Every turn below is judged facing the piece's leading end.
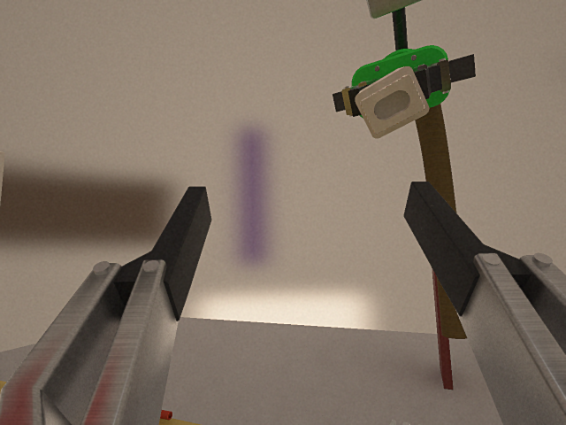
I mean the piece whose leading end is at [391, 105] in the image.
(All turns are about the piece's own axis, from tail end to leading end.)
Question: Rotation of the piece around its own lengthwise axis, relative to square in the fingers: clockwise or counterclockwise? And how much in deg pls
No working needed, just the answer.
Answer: Counterclockwise, 15.2°

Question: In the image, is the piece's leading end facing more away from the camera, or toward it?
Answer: Toward

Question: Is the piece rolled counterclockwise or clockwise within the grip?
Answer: Counterclockwise
